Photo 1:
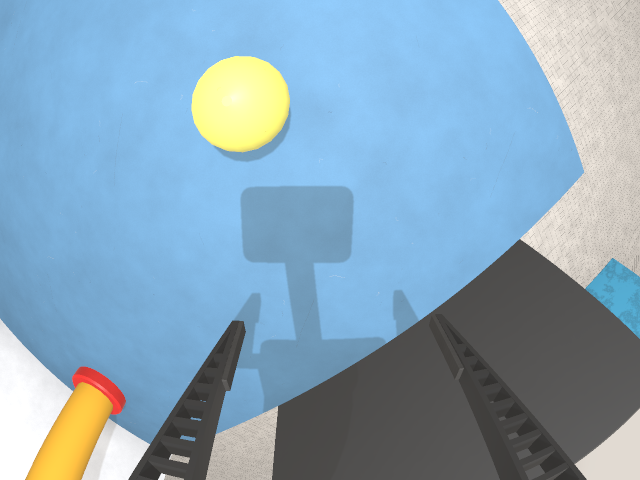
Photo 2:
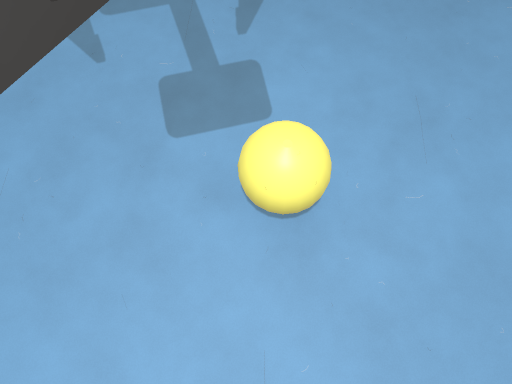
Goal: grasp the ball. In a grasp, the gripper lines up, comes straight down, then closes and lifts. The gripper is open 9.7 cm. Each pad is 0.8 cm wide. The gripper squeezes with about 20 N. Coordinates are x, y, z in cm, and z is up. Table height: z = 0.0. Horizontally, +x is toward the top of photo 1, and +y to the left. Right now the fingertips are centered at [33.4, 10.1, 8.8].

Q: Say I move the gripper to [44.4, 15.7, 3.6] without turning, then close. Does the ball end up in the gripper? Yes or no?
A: Yes

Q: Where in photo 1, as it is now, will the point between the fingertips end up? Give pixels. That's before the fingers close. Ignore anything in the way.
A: [236, 101]
